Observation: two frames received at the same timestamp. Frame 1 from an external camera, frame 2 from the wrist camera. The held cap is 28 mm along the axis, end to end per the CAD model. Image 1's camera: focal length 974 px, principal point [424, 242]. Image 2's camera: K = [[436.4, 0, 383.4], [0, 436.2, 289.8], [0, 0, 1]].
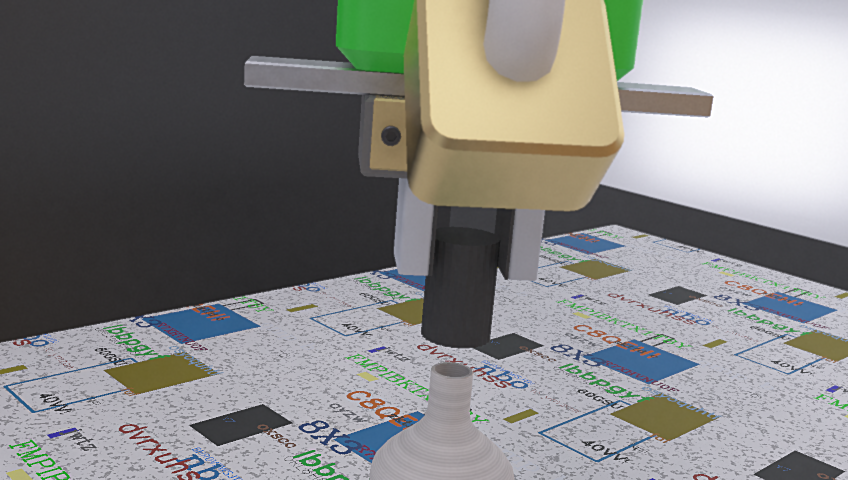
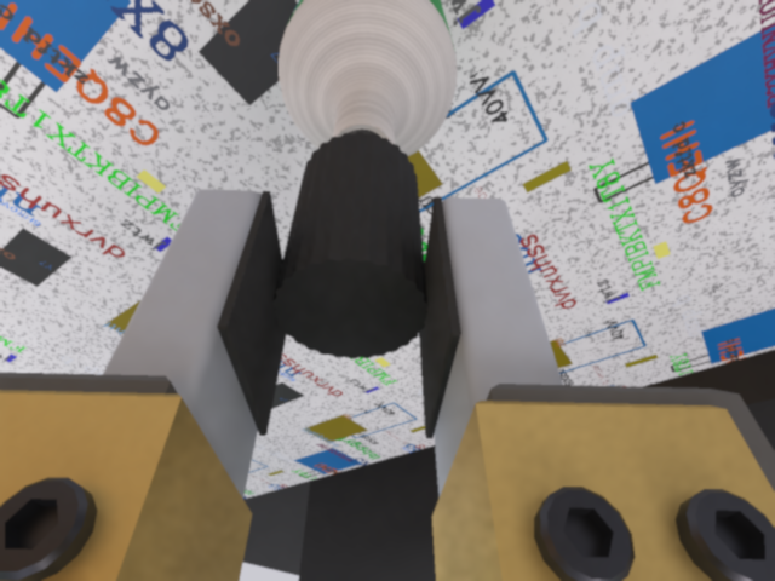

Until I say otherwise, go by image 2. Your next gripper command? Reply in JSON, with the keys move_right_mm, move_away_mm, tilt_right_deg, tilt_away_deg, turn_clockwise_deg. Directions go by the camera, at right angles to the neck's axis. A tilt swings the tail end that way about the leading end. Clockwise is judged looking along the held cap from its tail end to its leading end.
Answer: {"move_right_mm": 0.0, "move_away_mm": 0.0, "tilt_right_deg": 0, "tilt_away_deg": 0, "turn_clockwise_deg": 0}
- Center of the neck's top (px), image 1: [452, 370]
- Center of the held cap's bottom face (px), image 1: [455, 335]
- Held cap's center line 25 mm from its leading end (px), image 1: [463, 246]
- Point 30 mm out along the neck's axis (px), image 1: [462, 264]
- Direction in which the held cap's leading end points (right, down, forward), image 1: [-0.08, 0.96, 0.27]
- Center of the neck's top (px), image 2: [362, 154]
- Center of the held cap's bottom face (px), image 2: [360, 185]
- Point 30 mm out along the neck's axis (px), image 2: [354, 270]
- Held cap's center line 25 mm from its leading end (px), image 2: [352, 298]
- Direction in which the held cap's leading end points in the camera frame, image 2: [0.01, -0.73, 0.68]
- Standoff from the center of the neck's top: 10.1 mm
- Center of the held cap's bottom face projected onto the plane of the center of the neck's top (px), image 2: [362, 154]
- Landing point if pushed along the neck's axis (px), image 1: [452, 370]
